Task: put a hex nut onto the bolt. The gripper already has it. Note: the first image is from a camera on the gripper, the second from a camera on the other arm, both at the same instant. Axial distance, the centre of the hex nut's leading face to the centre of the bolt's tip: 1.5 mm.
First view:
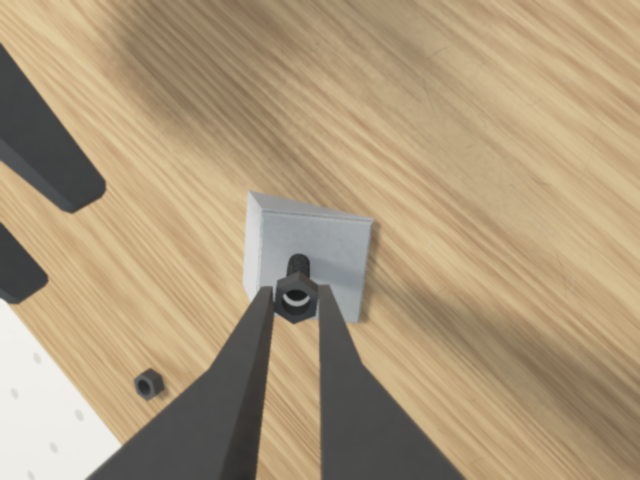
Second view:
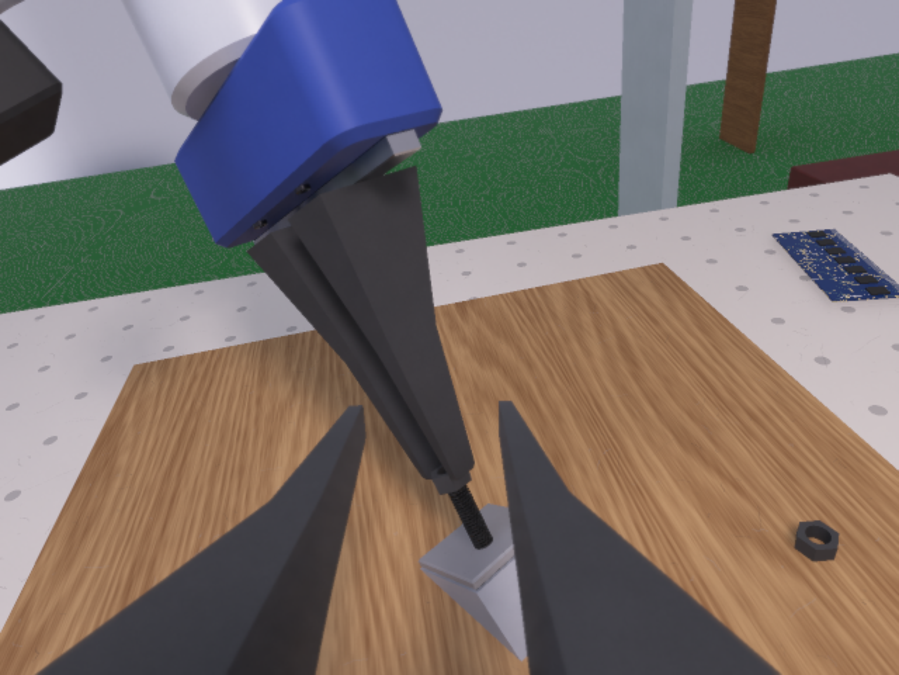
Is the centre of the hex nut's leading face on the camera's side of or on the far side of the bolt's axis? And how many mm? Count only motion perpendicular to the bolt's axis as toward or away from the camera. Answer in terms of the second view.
0 mm
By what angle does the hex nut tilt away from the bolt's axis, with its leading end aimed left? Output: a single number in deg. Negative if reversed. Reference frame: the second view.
0
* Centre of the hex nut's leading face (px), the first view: [296, 293]
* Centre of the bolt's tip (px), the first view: [296, 290]
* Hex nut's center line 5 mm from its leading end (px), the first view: [296, 300]
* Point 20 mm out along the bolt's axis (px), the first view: [294, 319]
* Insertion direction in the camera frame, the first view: [-0.01, -0.31, 0.95]
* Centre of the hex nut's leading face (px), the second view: [455, 484]
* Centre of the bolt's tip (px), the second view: [456, 488]
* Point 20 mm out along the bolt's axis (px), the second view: [433, 440]
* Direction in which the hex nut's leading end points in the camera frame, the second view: [0.42, 0.89, 0.17]
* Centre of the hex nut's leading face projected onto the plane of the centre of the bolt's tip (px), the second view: [457, 487]
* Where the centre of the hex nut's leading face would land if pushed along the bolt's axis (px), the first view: [296, 291]
